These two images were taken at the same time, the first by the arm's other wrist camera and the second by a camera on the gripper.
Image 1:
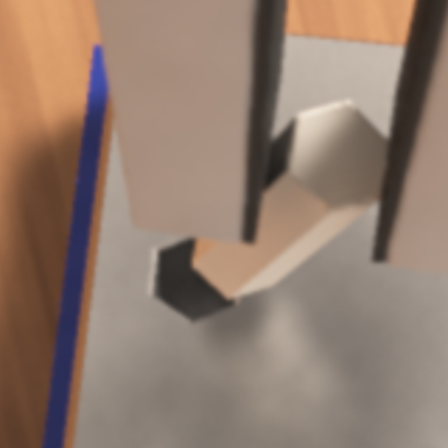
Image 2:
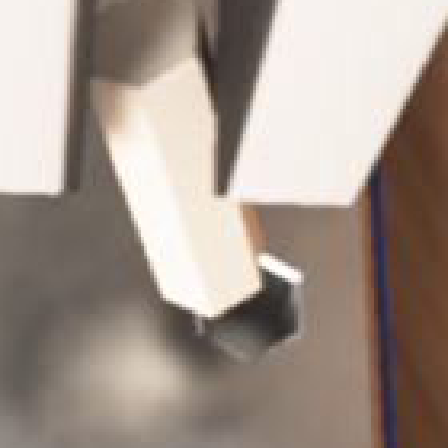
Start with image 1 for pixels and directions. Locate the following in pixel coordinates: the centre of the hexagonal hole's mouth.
(196, 275)
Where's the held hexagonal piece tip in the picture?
(236, 252)
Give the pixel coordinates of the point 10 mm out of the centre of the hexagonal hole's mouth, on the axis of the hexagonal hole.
(196, 218)
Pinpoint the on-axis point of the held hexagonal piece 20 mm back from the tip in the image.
(316, 177)
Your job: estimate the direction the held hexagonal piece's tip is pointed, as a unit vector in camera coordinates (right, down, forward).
[-0.26, 0.02, 0.96]
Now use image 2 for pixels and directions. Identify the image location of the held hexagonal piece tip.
(213, 269)
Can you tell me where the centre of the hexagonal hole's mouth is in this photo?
(249, 305)
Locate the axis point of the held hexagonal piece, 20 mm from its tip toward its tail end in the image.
(156, 89)
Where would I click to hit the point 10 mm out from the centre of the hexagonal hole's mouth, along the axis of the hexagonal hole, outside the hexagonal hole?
(268, 247)
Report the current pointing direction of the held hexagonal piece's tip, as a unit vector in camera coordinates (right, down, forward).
[0.25, 0.34, 0.91]
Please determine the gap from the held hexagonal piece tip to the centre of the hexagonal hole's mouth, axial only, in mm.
6 mm
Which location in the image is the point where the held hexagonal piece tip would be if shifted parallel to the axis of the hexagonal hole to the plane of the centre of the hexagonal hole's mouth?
(204, 301)
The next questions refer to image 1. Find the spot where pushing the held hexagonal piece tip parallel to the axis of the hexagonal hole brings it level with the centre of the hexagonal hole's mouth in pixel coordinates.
(234, 283)
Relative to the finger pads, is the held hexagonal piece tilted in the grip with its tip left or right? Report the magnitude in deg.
left, 16 degrees
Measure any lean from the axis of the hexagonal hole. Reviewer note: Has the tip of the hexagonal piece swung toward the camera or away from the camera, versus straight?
The tip has swung 10° away from the camera.
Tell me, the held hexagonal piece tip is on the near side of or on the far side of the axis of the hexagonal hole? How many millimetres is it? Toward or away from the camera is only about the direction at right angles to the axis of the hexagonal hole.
near side, 1 mm
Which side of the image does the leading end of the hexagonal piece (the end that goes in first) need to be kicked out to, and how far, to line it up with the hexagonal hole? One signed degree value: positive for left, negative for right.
-14°
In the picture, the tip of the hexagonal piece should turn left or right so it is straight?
right
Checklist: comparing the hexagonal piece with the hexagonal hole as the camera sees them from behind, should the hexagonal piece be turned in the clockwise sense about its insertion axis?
No
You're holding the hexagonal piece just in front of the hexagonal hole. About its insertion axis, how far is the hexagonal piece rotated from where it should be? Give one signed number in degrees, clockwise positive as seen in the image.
+3°
